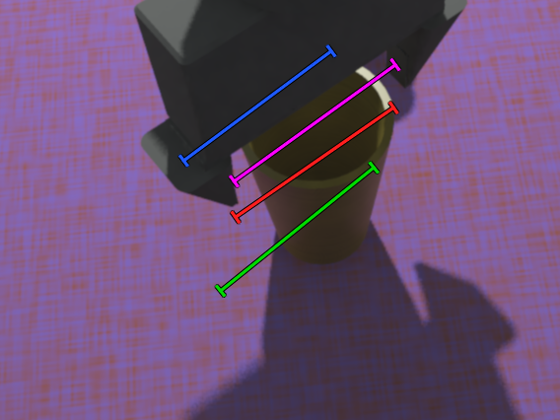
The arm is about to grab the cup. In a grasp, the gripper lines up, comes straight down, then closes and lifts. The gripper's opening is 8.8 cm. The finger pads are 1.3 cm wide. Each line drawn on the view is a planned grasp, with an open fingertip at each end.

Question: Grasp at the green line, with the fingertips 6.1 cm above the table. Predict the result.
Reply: A finger hits the cup on the way in.
